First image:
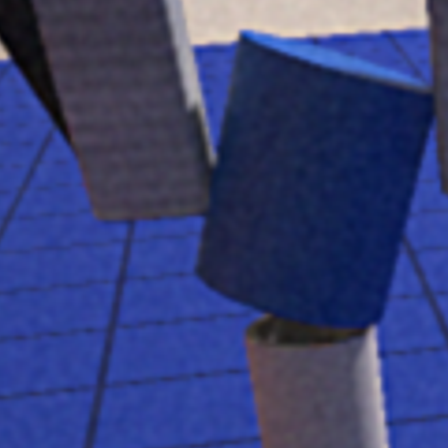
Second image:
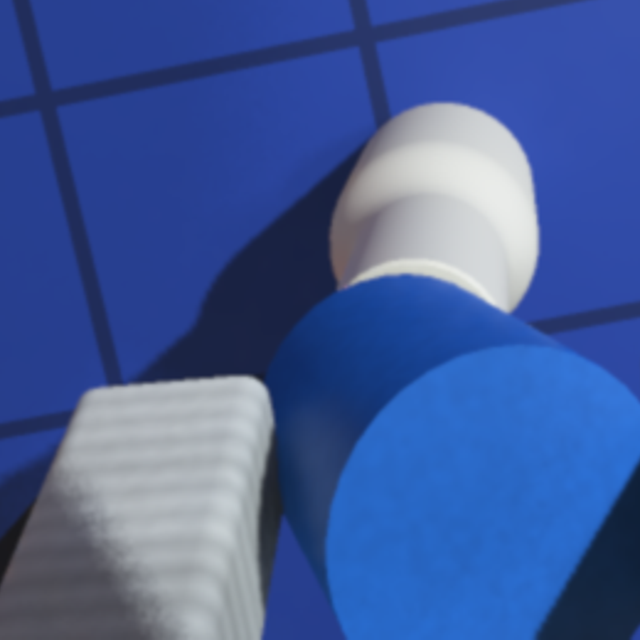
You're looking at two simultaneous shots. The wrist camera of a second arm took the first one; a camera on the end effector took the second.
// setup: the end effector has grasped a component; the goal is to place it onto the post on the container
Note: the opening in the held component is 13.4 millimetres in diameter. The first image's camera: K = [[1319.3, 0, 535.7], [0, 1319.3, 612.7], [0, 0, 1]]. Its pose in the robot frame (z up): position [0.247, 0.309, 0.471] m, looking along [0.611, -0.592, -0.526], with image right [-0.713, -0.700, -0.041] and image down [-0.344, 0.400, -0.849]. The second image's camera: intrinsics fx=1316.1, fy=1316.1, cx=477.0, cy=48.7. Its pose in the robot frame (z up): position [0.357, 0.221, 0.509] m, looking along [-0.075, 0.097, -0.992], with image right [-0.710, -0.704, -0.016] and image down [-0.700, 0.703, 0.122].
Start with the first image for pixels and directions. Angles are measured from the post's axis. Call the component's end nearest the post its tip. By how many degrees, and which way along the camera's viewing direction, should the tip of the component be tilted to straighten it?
3° away from the camera
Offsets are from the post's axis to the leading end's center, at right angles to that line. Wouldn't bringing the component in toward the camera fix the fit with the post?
No
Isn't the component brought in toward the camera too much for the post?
Yes
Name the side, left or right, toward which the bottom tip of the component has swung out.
left
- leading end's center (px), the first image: [289, 295]
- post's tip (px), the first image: [308, 324]
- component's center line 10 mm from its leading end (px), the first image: [315, 178]
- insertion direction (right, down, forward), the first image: [0.04, 0.85, 0.53]
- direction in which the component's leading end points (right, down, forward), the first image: [-0.29, 0.87, 0.40]
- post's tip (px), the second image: [414, 352]
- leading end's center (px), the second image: [396, 413]
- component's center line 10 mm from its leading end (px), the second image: [446, 466]
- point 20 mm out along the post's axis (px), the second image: [386, 508]
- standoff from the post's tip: 3 mm
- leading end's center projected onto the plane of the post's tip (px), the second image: [400, 390]
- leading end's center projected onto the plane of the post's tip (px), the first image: [295, 334]
